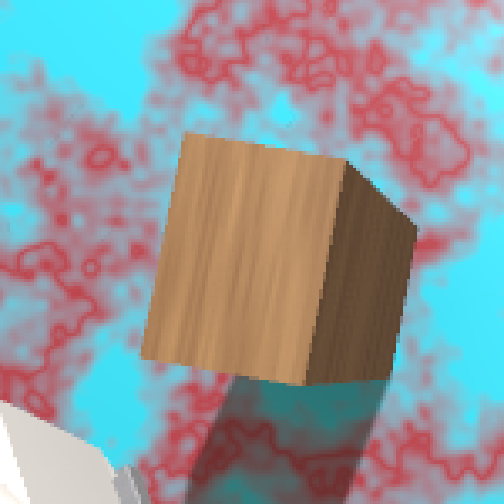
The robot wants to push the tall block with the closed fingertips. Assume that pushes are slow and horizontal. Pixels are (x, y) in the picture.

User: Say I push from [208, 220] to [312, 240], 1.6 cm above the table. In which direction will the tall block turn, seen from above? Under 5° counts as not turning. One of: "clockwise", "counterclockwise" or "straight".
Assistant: clockwise

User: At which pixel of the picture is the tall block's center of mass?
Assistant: [307, 279]

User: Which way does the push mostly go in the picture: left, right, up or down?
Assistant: right
